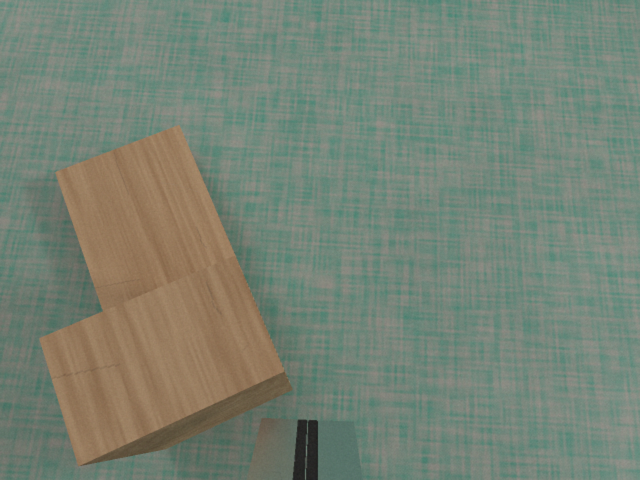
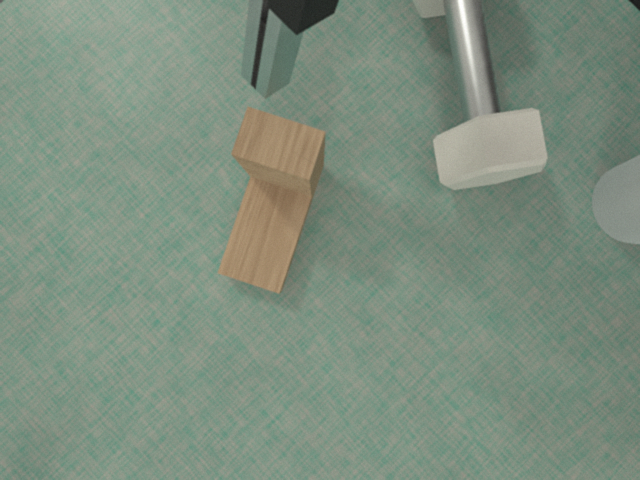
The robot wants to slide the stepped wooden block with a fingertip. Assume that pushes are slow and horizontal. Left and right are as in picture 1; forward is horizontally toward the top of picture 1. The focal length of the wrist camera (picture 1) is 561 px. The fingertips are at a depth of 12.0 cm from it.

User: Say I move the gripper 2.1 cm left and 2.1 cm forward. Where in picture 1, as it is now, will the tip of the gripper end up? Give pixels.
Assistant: (212, 363)

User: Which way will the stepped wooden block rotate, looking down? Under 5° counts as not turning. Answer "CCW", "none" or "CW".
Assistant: none

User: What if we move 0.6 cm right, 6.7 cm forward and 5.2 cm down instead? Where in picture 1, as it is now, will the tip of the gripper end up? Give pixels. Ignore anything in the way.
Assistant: (324, 240)

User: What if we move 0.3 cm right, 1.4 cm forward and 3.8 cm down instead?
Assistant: (315, 401)
